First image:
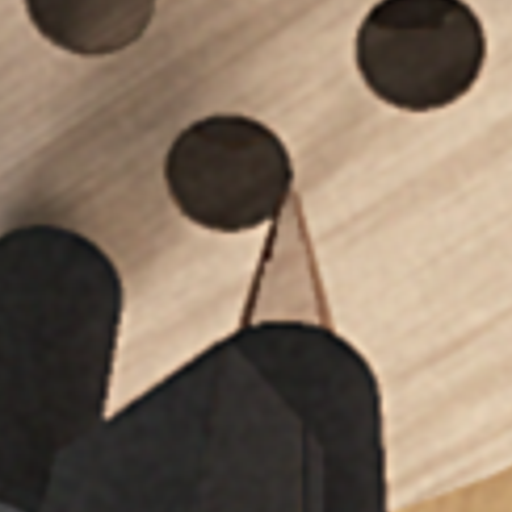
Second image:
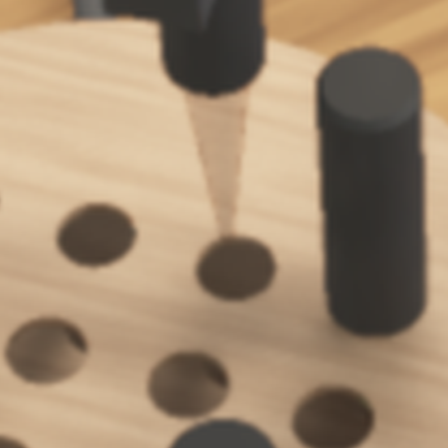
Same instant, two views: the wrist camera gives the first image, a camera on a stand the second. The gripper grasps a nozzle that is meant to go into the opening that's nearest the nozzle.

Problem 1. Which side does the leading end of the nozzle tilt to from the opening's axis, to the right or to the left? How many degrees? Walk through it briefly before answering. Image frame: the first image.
Leading end at (289, 201)
30 mm back along its center line: (285, 369)
If it were straight, that would be at (286, 369)
The difference has a component of 1.2 px to the left
At about 14.63 px/mm, that's 1.2 / 14.63 = 0.1 mm
Its rear end leans asin(0.1 / 30) = 0° that way
So: 0°
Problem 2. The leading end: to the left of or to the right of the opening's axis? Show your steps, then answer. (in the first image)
Leading end at (289, 201), opening at (228, 174)
Gap along the axis ≈ 0.2 mm
Pushed straight in, it lands at (289, 200)
Its miss has a component of 61.8 px to the right
Scale that way ≈ 12.46 px/mm
Offset = 61.8 / 12.46 = 5.0 mm
So: right
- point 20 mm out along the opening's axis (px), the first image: (220, 277)
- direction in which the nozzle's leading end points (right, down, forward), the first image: [0.00, -0.45, 0.89]
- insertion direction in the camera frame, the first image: [0.00, -0.45, 0.89]
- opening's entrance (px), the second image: (235, 267)
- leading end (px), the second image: (226, 233)
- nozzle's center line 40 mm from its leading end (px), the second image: (211, 31)
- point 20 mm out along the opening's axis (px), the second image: (228, 169)
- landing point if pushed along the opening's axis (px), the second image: (226, 234)
